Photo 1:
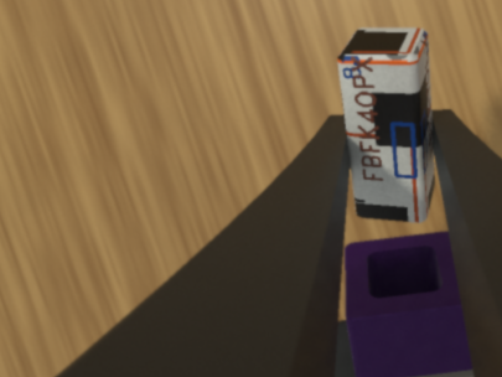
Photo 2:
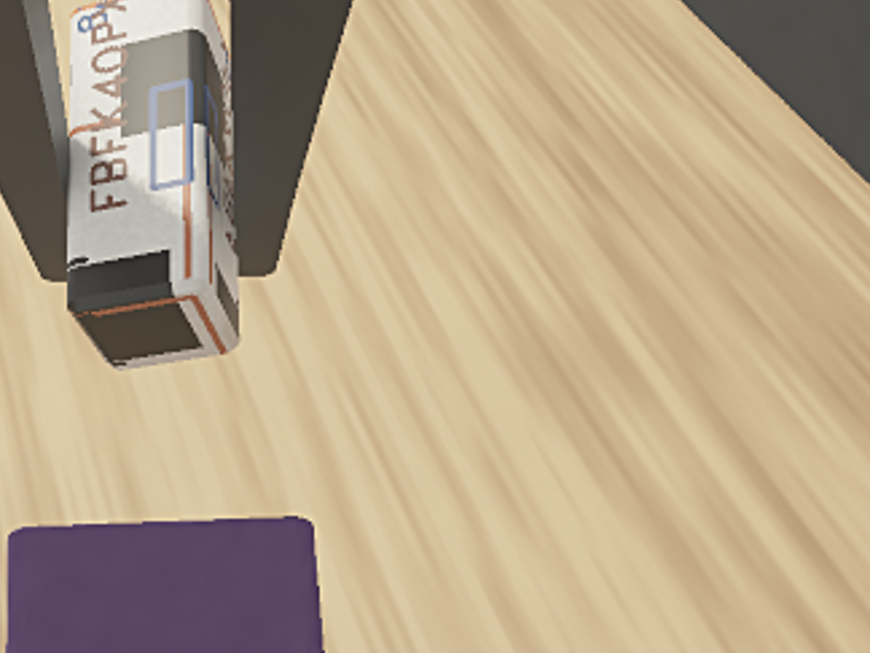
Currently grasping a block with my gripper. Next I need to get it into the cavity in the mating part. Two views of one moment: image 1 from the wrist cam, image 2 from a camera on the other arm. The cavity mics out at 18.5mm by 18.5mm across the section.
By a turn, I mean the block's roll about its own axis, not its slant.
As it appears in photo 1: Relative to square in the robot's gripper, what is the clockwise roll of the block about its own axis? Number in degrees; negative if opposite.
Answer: 13.1

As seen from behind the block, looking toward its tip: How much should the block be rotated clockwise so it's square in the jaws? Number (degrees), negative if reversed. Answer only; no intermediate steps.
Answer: -13.1

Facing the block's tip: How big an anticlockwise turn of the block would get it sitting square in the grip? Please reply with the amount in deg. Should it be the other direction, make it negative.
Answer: -13.1
